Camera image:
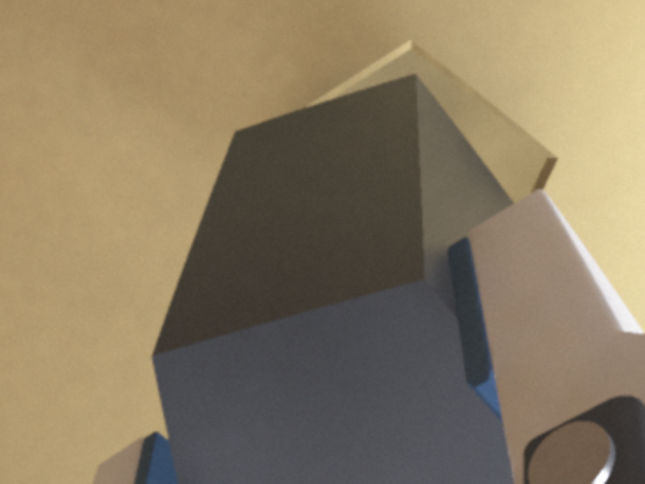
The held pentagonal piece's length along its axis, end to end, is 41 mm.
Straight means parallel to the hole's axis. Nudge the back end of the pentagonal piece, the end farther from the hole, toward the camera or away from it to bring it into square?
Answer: Toward the camera
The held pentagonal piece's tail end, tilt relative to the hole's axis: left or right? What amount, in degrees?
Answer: Right, 7°
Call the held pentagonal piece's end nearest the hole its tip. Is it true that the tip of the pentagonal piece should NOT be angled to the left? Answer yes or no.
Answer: yes
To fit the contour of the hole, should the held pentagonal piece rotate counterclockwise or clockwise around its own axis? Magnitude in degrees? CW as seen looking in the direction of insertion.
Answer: Counterclockwise, 16°
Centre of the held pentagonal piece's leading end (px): (367, 211)
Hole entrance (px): (405, 190)
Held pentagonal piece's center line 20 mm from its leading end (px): (360, 308)
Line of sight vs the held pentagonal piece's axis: 28°
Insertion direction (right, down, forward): [0.15, -0.61, 0.78]
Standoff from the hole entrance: 9.6 mm
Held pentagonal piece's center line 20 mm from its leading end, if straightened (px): (338, 297)
